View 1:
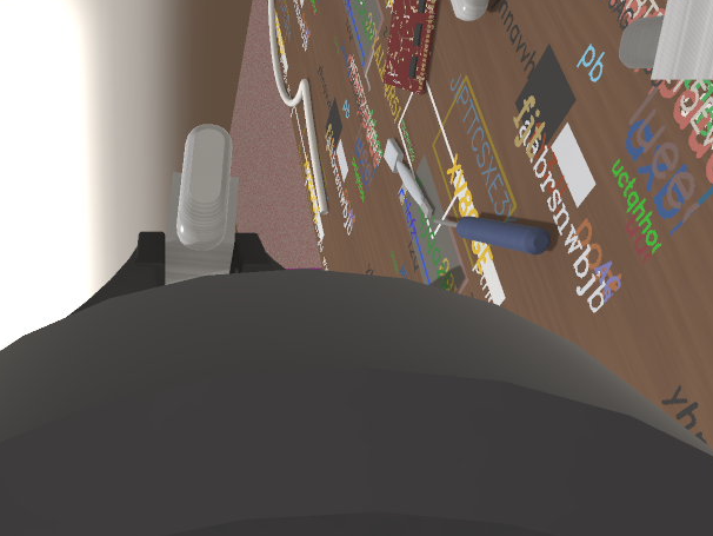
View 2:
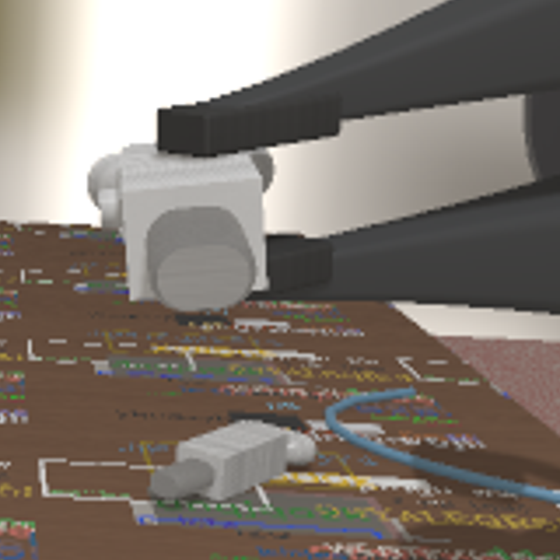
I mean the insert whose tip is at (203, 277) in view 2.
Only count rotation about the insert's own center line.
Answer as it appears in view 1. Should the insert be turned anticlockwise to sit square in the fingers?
yes
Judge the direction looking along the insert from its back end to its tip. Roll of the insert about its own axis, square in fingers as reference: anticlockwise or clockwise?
clockwise
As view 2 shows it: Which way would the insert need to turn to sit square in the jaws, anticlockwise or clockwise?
clockwise
